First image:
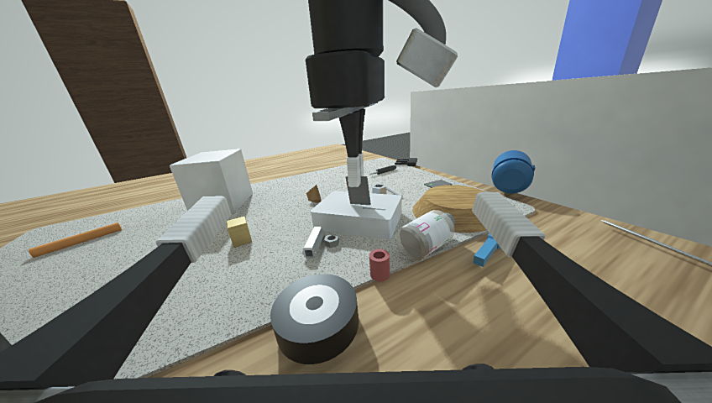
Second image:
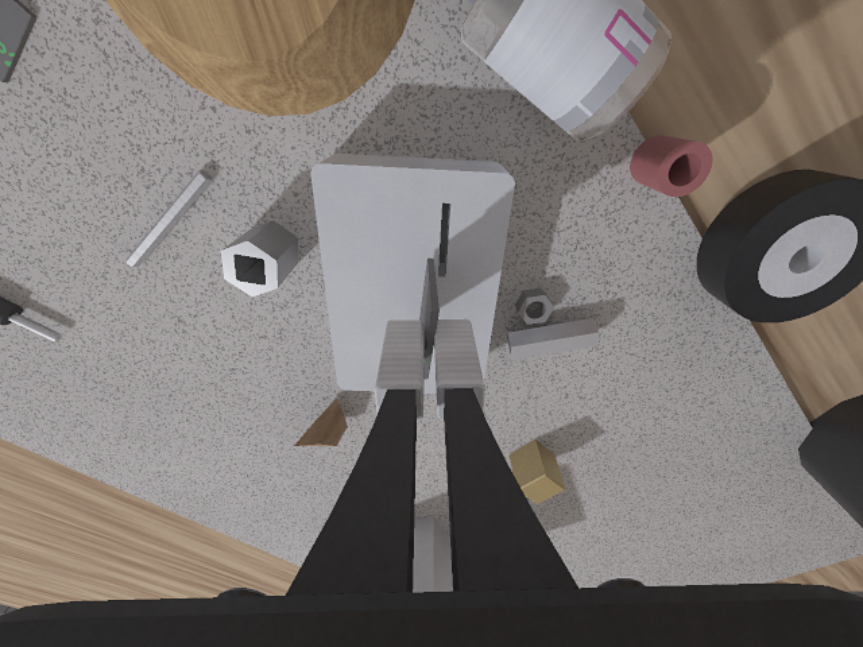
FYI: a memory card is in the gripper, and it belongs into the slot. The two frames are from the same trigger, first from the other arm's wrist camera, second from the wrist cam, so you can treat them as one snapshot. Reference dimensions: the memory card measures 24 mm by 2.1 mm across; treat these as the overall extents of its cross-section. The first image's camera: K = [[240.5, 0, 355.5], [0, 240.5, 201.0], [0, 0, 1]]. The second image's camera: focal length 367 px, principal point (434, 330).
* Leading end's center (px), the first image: (360, 204)
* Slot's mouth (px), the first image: (374, 208)
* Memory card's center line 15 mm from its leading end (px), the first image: (358, 191)
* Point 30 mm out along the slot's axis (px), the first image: (372, 181)
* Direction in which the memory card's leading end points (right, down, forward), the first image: [0.14, 0.89, 0.43]
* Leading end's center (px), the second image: (426, 290)
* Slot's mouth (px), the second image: (444, 242)
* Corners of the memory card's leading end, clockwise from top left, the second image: (427, 257), (433, 258), (425, 319), (419, 318)
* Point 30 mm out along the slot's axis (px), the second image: (446, 282)
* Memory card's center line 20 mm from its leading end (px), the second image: (428, 323)
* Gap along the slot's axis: 1.5 mm
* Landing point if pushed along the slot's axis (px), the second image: (426, 288)
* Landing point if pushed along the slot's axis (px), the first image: (360, 205)
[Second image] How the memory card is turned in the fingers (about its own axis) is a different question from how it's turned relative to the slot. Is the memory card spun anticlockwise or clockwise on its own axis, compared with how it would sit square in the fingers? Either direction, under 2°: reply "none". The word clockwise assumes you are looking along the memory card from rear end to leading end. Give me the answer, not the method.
Clockwise
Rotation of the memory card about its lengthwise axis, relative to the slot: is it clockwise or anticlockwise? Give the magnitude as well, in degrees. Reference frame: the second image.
5° clockwise
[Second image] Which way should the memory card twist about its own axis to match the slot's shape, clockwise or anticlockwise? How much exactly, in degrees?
5° anticlockwise
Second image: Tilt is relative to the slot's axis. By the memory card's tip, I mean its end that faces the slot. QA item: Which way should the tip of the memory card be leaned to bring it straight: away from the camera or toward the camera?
The tip should be leaned 3° away from the camera.
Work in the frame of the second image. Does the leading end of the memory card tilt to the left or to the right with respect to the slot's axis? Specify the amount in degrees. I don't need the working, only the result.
3° left
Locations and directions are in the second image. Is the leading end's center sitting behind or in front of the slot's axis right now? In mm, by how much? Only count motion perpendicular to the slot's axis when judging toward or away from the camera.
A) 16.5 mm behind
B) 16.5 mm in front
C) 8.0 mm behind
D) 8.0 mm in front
A
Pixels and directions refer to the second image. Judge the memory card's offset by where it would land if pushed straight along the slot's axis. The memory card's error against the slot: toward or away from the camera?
Away
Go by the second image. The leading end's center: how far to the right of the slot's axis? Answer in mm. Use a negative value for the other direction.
-5.9
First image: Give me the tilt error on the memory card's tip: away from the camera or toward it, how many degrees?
Away from the camera, 2°
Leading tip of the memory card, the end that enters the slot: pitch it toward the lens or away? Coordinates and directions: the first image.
Toward the lens
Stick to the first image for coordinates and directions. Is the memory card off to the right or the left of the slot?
It's off to the left.
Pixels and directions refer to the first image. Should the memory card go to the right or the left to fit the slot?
It should go to the right.
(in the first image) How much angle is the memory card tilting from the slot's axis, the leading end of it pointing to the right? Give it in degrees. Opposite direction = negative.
4
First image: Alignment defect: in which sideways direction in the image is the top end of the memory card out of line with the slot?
Left
